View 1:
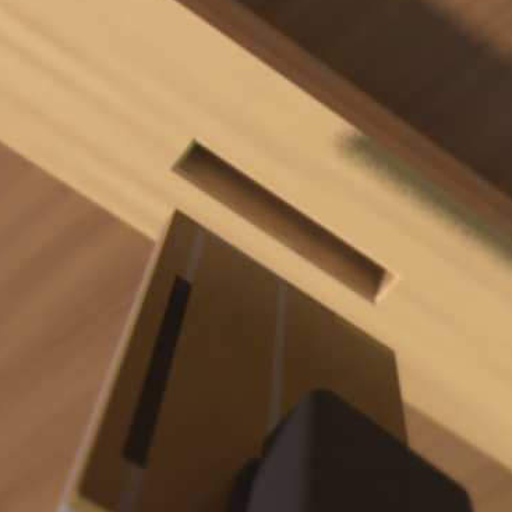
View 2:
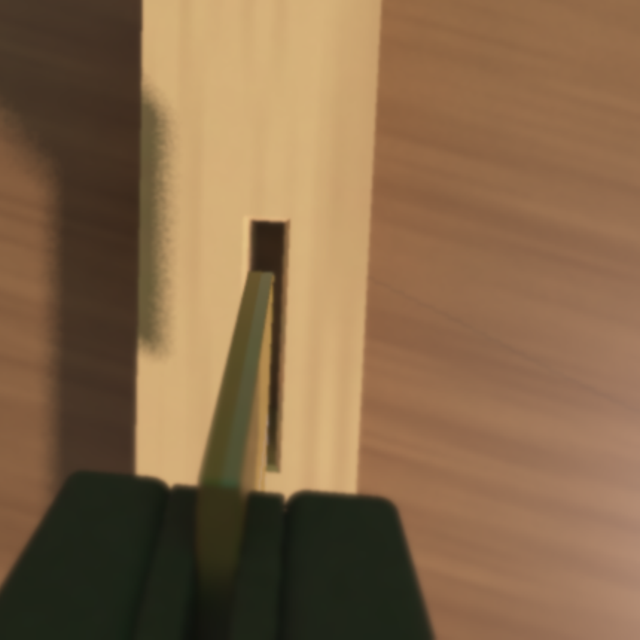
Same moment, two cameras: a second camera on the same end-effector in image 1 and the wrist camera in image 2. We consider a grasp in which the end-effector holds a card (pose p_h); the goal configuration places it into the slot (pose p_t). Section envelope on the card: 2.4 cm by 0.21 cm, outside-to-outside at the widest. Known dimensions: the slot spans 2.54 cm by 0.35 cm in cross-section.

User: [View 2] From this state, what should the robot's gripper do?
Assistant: It's lined up and straight, so slide it straight in.
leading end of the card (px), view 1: [281, 288]
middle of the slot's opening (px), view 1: [288, 224]
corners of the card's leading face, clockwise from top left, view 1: [176, 206], [394, 349], [380, 365], [162, 224]
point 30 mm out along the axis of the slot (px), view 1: [276, 425]
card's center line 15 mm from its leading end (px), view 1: [273, 400]
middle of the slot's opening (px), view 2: [262, 346]
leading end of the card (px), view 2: [255, 406]
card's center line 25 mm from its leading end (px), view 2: [226, 608]
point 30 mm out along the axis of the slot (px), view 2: [234, 529]
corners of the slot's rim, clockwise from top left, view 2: [248, 220], [284, 222], [275, 468], [240, 465]
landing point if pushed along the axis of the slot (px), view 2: [264, 348]
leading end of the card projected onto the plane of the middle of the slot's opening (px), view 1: [286, 224]
